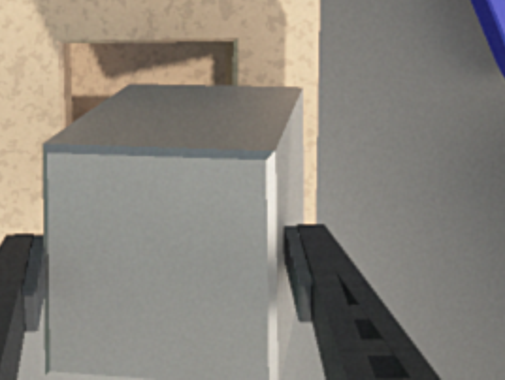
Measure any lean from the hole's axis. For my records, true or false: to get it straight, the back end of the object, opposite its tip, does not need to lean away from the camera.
False
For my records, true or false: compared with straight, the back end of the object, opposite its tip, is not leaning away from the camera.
True
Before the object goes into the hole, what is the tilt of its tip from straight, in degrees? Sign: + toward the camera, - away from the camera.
-11.6°
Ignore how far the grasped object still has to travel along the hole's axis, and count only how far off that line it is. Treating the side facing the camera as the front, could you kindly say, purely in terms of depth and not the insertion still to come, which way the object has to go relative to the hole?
Toward the front
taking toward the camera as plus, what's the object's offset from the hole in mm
-7.3 mm
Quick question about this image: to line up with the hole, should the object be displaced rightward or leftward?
It should be displaced leftward.
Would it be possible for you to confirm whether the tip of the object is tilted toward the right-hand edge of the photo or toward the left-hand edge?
It is tilted toward the right-hand edge.
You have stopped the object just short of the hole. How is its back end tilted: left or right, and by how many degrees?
Left, 11.4°
